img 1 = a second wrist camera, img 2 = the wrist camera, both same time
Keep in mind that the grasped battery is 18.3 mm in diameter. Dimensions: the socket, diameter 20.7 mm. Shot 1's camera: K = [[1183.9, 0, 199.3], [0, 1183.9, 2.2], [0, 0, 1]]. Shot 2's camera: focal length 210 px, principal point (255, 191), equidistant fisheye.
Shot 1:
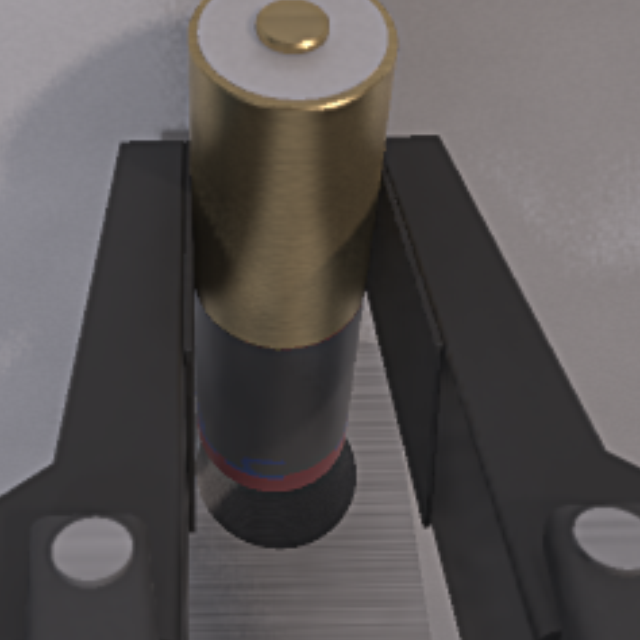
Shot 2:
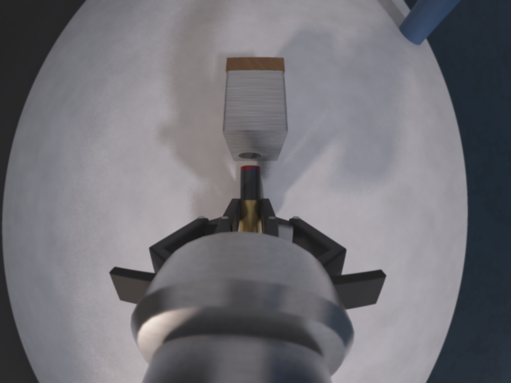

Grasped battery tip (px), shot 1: (271, 421)
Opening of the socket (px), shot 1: (276, 468)
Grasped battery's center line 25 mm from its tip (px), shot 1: (277, 301)
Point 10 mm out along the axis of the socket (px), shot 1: (278, 428)
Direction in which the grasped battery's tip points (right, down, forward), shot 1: [0.01, 0.75, 0.66]
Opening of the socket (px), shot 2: (249, 155)
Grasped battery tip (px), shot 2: (250, 167)
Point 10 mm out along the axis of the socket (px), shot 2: (249, 166)
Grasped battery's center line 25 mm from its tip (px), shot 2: (250, 195)
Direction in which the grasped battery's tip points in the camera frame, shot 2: [0.00, -0.99, 0.12]
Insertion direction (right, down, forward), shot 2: [0.00, -0.99, 0.12]
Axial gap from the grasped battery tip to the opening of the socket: 11 mm
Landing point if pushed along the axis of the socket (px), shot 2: (250, 155)
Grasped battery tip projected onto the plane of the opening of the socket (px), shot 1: (269, 464)
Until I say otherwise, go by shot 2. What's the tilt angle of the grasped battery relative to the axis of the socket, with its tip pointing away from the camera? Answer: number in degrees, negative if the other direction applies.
0
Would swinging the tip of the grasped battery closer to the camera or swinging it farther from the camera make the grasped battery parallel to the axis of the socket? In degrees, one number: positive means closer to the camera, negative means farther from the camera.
0
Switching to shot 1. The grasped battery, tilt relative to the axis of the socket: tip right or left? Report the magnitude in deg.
0 deg
